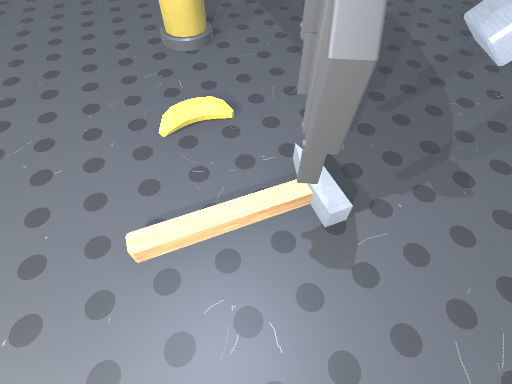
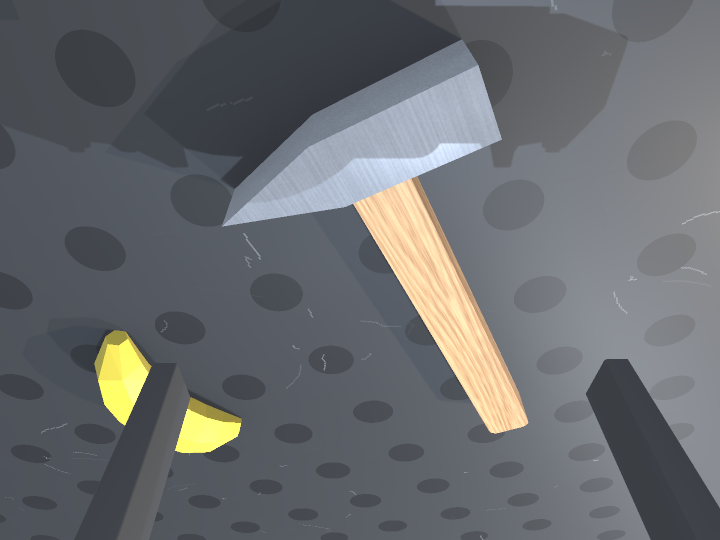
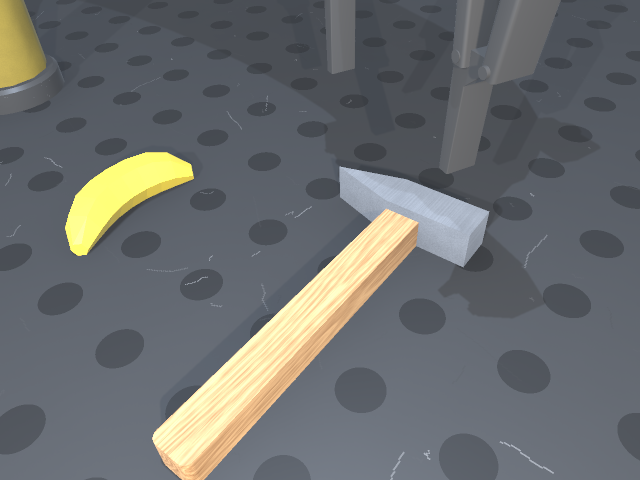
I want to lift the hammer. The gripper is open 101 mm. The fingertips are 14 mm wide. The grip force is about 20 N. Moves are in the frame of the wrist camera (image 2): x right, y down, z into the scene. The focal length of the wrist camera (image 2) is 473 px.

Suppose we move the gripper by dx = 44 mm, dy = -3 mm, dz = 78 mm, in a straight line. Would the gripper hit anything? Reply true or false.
false

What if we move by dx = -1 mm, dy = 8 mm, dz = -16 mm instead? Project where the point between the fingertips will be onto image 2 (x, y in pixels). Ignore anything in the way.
(391, 434)

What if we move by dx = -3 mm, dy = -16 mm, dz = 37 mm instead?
(375, 304)

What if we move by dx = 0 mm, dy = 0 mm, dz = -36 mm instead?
(405, 428)

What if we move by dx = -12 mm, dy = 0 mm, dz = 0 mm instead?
(343, 379)
